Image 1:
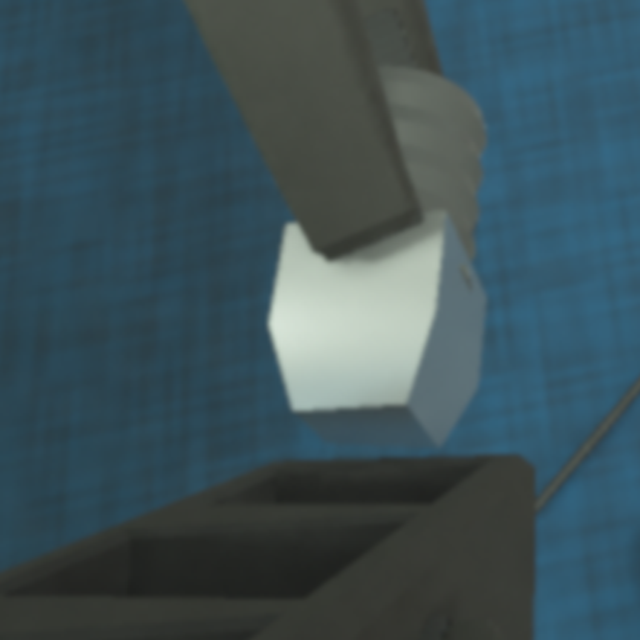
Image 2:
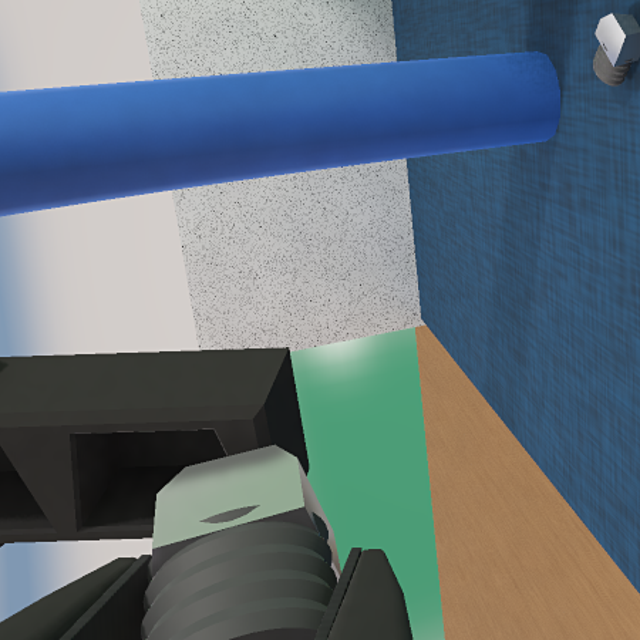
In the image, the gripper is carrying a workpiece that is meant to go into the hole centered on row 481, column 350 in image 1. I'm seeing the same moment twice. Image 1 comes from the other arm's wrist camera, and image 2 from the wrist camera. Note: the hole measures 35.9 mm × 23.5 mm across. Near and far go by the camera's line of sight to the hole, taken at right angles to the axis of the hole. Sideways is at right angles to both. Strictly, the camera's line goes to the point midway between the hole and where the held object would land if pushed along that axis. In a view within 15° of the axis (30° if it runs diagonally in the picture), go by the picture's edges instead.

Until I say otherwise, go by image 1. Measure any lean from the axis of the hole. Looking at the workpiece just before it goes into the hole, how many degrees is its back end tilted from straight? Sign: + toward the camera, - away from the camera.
-18°
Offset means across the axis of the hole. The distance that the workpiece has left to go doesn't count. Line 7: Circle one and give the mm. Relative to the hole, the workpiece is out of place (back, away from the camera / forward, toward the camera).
Back, away from the camera, 18 mm
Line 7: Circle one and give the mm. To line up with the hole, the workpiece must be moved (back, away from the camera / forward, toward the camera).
Forward, toward the camera, 18 mm
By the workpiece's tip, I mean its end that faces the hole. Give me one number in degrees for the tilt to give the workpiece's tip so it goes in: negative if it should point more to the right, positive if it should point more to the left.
-6°
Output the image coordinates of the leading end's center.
[367, 427]
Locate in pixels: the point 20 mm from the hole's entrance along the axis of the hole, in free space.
[357, 285]
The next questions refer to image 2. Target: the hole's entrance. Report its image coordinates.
[156, 482]
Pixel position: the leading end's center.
[237, 482]
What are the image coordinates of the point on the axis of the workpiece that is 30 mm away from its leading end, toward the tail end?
[243, 619]
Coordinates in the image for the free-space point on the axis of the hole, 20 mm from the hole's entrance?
[107, 568]
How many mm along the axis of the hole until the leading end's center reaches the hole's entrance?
4 mm
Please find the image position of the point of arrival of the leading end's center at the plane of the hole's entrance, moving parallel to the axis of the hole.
[243, 468]
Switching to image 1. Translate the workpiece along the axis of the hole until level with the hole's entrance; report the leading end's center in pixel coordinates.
[365, 461]
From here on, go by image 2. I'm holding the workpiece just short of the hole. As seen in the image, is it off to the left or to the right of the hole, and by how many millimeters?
To the right, 14 mm
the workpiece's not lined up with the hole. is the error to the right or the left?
to the right
